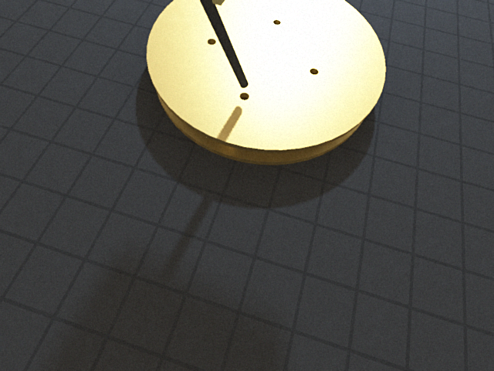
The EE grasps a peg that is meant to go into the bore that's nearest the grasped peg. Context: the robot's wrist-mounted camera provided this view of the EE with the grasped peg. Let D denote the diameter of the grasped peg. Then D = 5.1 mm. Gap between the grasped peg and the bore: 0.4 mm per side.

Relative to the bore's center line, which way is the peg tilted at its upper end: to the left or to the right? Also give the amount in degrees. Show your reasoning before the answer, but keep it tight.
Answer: Tip at (244, 85)
30 mm back along its center line: (225, 42)
If it were straight, that would be at (247, 36)
The difference has a component of 21.5 px to the left
At about 2.17 px/mm, that's 21.5 / 2.17 = 9.9 mm
Its upper end leans asin(9.9 / 30) = 19° that way, so its tip points to the right
Final answer: 19 deg left
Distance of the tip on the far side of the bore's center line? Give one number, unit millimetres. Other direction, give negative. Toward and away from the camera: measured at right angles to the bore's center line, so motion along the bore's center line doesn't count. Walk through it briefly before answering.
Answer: Tip at (244, 85), bore at (244, 96)
Gap along the axis ≈ 7.4 mm
Pushed straight in, it lands at (244, 94)
Its miss has a component of 1.9 px further from the camera
Scale that way ≈ 1.33 px/mm
Offset = 1.9 / 1.33 = 1.4 mm
Final answer: 1.4
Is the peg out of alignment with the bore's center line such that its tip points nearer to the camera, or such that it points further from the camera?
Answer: Further
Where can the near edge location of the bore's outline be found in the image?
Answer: (244, 100)
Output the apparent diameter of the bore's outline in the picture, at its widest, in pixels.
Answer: 10
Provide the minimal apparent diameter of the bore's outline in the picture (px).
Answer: 8
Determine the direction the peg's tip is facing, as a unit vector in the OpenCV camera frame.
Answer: [0.29, 0.30, 0.91]
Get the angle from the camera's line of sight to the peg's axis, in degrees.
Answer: 43
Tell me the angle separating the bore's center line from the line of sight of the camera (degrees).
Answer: 42
